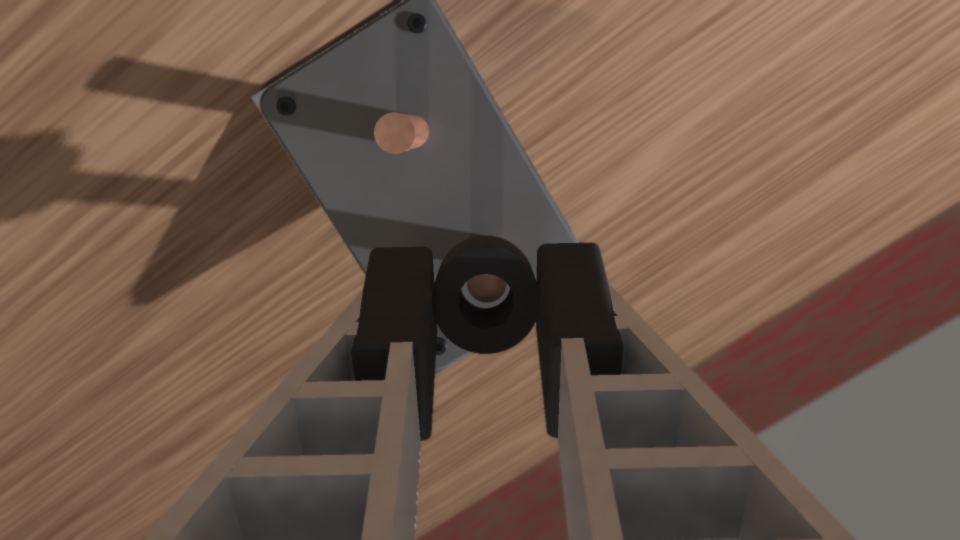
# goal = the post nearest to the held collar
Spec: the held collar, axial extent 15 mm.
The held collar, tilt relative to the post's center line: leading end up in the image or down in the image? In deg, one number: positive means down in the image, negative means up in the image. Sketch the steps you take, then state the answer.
Leading end at (485, 283)
10 mm back along its center line: (485, 294)
If it were straight, that would be at (485, 294)
The difference has a component of 0.0 px down in the image
At about 6.0 px/mm, that's 0.0 / 6.0 = 0.0 mm
Its back end leans asin(0.0 / 10) = 0° that way
Final answer: 0
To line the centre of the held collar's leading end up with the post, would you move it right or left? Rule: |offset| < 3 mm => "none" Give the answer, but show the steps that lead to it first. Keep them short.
Leading end at (485, 283), post at (486, 283)
Gap along the axis ≈ 0.2 mm
Pushed straight on, it lands at (485, 283)
Its miss has a component of 1.3 px left
Scale that way ≈ 5.71 px/mm
Offset = 1.3 / 5.71 = 0.2 mm
Final answer: none
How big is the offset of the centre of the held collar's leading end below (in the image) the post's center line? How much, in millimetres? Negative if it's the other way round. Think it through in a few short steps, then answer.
Leading end at (485, 283), post at (486, 283)
Gap along the axis ≈ 0.2 mm
Pushed straight on, it lands at (485, 283)
Its miss has a component of 0.0 px up in the image
Scale that way ≈ 5.61 px/mm
Offset = 0.0 / 5.61 = 0.0 mm
Final answer: 0.0
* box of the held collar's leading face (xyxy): [436, 235, 533, 330]
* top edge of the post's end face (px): (486, 263)
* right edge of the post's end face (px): (506, 283)
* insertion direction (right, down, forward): [0.00, -0.17, 0.99]
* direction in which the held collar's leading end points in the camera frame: [0.00, -0.17, 0.99]
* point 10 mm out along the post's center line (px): (487, 294)
